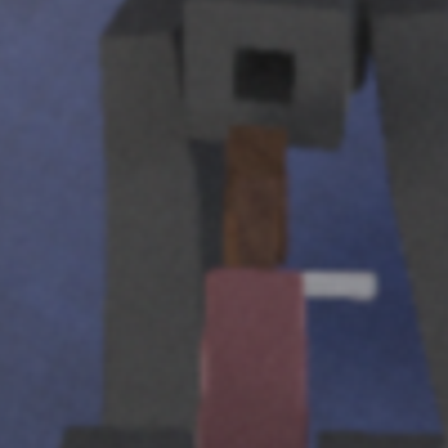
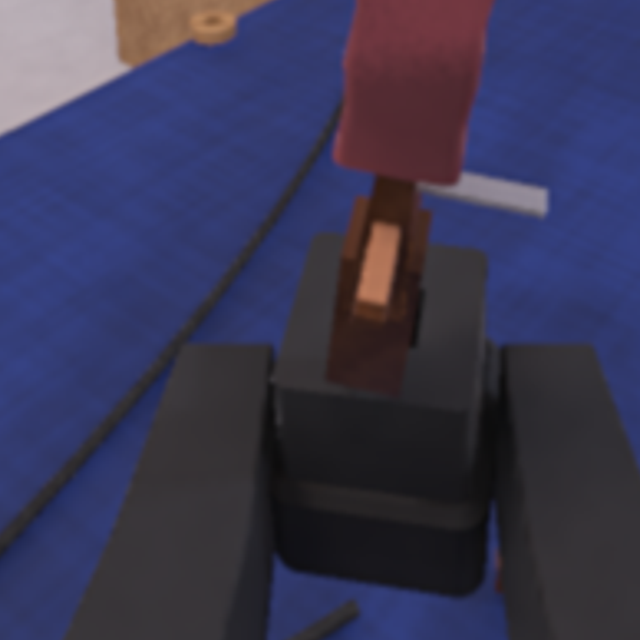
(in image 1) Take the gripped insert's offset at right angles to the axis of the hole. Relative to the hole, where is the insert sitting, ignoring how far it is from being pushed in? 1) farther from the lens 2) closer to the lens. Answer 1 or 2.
1
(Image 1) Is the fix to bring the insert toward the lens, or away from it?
Toward the lens, 7 mm.
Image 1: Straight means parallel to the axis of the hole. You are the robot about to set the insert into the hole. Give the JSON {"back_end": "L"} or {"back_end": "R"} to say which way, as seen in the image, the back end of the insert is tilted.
{"back_end": "R"}
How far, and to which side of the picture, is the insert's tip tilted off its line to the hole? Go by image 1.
8° to the left
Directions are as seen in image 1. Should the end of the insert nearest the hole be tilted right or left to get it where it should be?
right
